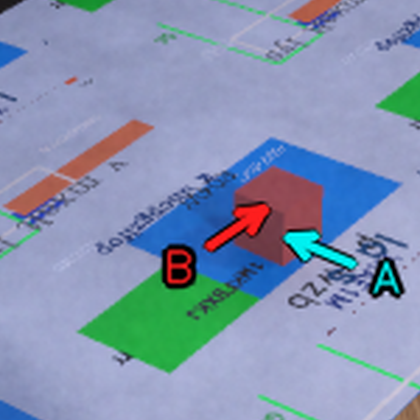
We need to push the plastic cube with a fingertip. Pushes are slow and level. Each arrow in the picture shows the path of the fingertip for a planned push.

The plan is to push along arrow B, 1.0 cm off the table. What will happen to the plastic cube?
It slides, and turns clockwise by about 55° (seen from above).
